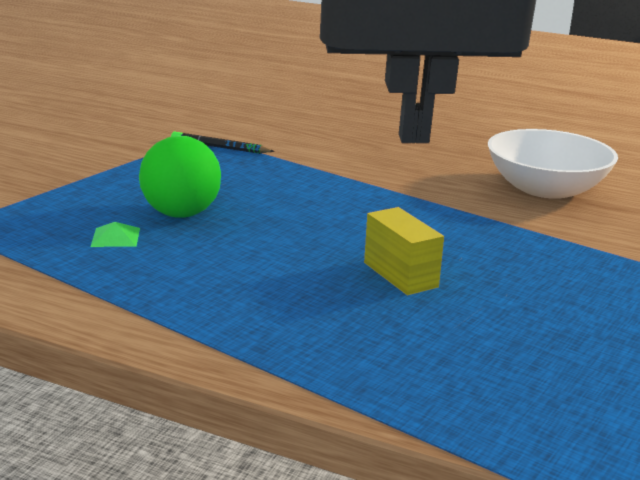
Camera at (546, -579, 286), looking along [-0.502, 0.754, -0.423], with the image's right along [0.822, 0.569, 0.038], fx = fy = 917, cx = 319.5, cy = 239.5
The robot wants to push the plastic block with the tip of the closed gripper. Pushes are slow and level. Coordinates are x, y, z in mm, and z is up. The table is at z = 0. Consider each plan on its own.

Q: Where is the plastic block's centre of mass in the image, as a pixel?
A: (402, 249)

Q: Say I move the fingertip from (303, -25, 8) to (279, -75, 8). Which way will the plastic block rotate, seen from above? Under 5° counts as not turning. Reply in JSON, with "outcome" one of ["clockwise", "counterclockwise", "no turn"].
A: {"outcome": "counterclockwise"}

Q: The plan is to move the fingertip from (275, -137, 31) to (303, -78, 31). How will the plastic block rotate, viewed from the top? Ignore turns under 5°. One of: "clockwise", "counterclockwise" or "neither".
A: counterclockwise

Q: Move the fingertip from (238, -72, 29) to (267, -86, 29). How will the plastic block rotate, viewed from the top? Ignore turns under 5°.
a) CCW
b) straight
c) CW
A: a
